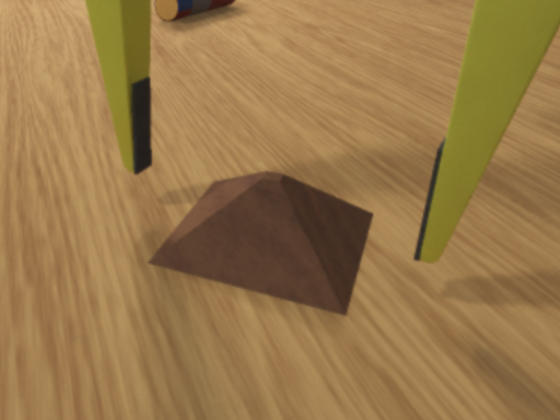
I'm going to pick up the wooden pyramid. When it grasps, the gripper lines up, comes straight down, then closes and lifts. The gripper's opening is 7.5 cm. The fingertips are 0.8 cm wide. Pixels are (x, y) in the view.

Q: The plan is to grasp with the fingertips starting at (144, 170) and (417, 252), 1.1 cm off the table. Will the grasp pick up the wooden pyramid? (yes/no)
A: no
